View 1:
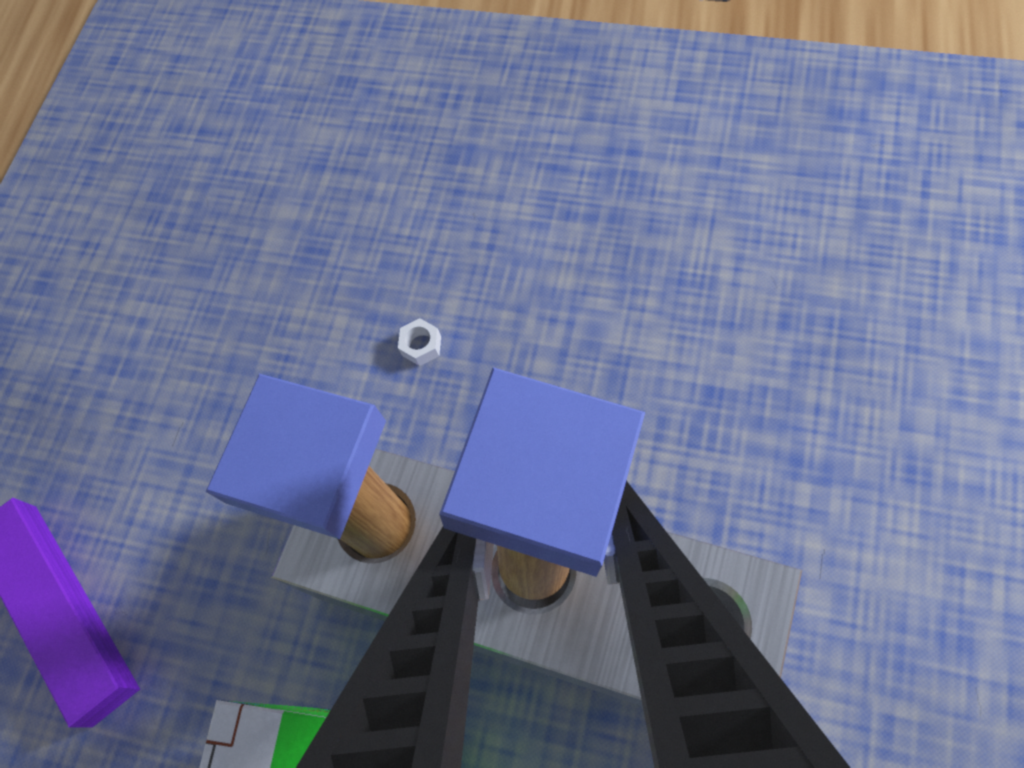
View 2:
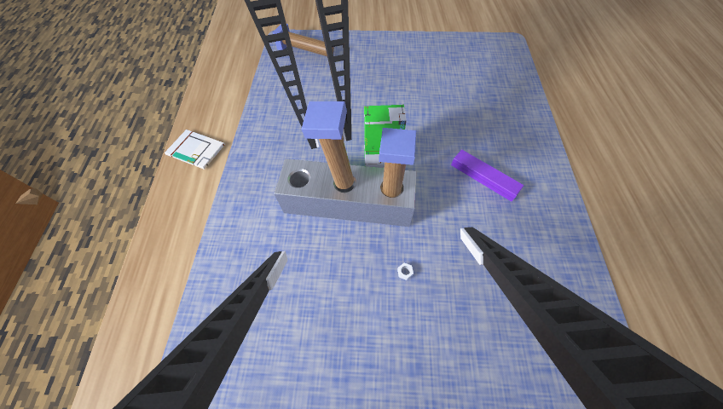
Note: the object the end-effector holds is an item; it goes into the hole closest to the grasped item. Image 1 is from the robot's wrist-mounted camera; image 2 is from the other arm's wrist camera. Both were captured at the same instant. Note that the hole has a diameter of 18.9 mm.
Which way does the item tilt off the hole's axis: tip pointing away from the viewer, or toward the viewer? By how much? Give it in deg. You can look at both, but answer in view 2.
Away, 1°

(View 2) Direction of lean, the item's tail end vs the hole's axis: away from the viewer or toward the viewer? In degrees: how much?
Toward, 1°

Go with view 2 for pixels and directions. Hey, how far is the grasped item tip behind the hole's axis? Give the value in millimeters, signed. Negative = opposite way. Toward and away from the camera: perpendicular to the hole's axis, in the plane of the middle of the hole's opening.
-0.9
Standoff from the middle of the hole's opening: 4.6 mm
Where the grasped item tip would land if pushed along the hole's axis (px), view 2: (344, 183)
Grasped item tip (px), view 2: (344, 181)
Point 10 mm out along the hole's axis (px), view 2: (344, 176)
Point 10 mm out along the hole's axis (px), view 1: (529, 563)
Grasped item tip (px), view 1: (533, 563)
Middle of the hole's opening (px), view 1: (533, 570)
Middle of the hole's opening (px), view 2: (345, 182)
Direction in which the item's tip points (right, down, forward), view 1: [0.00, 0.38, 0.93]
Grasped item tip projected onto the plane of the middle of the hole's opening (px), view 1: (535, 567)

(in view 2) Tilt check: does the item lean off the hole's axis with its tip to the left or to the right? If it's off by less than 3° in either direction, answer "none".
Right

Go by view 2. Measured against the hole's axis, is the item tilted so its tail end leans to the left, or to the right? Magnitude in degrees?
Left, 6°
